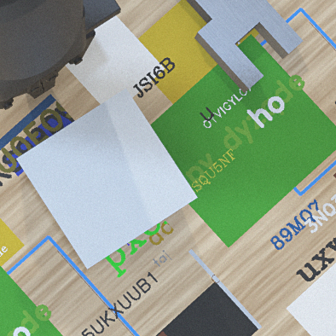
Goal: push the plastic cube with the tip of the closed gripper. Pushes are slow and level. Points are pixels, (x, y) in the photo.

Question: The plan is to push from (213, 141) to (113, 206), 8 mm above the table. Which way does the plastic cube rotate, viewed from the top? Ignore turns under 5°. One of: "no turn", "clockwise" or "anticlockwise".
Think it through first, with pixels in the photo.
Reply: In the photo, it goes mostly left.
The center of mass is at (105, 182).
The push's line passes below the center of mass.
Pushing left, below the center of mass, turns it clockwise.
Answer: clockwise
